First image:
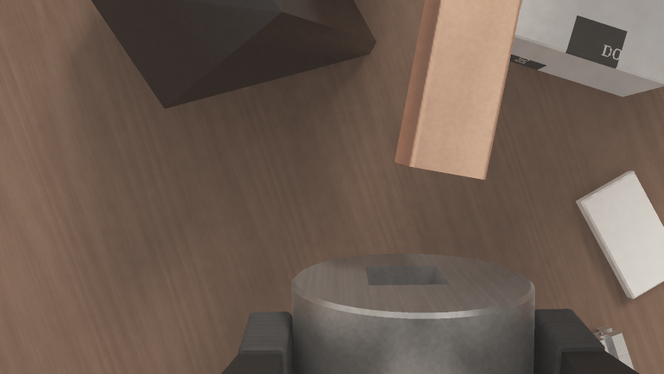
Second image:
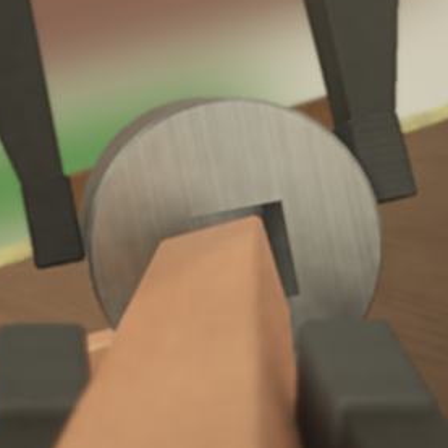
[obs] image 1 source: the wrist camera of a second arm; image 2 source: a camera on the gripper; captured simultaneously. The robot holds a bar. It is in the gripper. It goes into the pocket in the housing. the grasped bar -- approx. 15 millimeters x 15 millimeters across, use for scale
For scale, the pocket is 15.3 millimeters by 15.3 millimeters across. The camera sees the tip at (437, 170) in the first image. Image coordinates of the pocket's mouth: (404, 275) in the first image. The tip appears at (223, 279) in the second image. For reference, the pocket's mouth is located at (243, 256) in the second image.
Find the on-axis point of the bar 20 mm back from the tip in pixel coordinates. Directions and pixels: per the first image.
(457, 69)
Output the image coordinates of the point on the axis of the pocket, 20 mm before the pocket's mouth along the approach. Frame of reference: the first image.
(404, 176)
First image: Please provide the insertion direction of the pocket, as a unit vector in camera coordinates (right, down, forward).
[0.01, 1.00, 0.09]
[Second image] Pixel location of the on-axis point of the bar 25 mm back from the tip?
(217, 318)
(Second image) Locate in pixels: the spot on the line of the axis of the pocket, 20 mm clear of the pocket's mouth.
(268, 275)
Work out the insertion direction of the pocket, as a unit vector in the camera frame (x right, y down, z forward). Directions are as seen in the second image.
[-0.01, 0.04, 1.00]
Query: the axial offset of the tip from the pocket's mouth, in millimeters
21.3
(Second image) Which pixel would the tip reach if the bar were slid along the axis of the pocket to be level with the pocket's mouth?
(202, 259)
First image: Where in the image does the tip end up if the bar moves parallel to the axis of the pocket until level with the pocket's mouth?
(437, 275)
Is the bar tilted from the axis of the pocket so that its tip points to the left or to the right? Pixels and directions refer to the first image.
left
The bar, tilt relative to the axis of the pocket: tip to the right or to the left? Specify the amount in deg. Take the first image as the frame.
11° left
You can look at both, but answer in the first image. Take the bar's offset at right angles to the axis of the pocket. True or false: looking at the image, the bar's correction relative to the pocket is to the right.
False
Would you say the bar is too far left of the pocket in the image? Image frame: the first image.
No
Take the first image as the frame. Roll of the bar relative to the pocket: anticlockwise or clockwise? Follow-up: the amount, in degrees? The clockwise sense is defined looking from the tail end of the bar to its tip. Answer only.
6° anticlockwise
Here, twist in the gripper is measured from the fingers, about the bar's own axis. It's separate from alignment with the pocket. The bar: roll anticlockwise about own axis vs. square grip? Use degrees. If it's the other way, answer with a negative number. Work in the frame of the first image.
16
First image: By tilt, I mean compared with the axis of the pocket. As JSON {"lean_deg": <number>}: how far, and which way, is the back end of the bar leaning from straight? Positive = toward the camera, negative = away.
{"lean_deg": -2}
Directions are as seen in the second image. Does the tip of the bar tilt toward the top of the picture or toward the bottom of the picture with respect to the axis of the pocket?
up
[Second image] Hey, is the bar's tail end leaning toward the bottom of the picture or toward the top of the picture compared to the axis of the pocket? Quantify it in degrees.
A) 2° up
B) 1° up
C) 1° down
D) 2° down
D
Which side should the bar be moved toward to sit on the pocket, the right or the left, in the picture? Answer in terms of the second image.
right
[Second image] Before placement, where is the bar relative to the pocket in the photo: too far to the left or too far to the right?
It's too far to the left.
